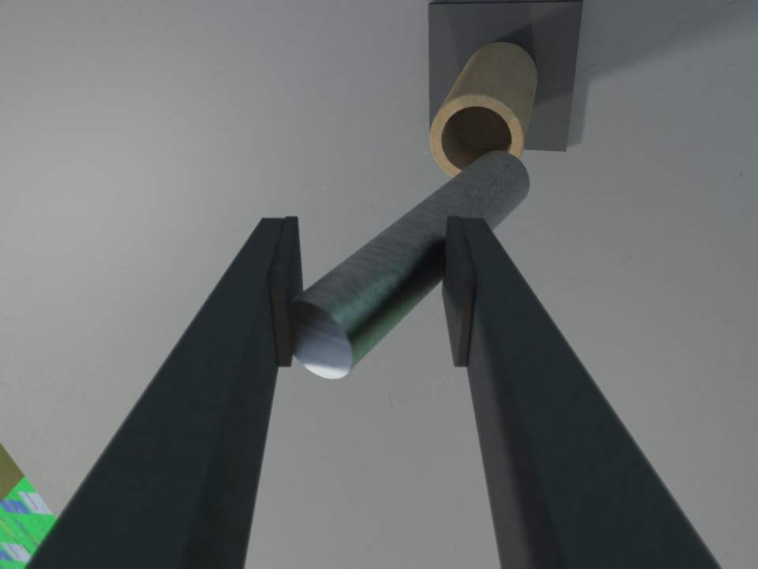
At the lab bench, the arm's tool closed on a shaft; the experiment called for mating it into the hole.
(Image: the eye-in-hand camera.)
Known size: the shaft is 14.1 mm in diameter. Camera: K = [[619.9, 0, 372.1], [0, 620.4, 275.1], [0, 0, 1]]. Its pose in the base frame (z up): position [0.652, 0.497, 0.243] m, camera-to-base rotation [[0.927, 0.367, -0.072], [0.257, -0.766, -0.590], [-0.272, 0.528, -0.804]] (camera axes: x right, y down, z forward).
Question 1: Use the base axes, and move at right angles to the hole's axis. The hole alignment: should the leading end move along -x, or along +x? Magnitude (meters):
0.0085 m -x
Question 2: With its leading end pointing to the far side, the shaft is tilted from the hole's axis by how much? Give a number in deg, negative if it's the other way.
-4.0
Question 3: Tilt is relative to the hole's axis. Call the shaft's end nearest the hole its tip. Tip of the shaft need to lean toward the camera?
No
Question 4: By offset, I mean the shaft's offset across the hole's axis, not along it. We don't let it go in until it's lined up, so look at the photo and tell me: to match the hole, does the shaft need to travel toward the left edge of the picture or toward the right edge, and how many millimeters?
Toward the left edge, 8.3 mm
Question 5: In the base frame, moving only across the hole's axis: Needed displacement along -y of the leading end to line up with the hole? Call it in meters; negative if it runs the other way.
-0.0021
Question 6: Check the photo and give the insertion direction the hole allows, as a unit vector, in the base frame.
[0.00, 0.00, -1.00]
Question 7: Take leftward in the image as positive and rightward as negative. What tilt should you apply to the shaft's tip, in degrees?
17.5°
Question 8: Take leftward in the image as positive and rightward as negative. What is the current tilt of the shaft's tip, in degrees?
-17.5°
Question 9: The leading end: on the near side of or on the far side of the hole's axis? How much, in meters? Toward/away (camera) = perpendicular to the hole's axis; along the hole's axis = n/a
0.0027 m to the far side
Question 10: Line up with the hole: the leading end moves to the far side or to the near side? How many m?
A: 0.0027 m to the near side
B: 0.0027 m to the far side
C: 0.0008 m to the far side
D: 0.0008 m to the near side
A
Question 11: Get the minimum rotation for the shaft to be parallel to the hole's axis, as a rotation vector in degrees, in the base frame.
[-5, 17, 0]
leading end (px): (500, 180)
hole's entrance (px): (475, 140)
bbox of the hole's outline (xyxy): [441, 106, 511, 173]
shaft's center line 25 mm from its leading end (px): (449, 224)
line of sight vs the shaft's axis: 31.9°
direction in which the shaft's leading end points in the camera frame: [0.56, -0.46, 0.69]
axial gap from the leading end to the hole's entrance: 0.0118 m
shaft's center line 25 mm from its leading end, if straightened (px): (486, 231)
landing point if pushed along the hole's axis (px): (505, 160)
